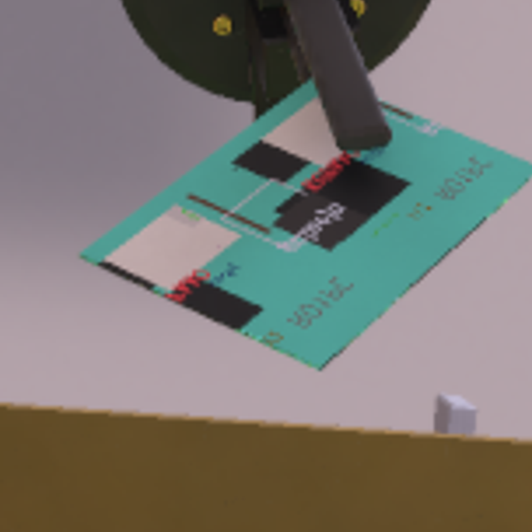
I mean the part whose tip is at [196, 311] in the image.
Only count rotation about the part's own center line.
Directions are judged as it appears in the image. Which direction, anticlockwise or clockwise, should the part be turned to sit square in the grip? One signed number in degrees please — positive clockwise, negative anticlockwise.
-12
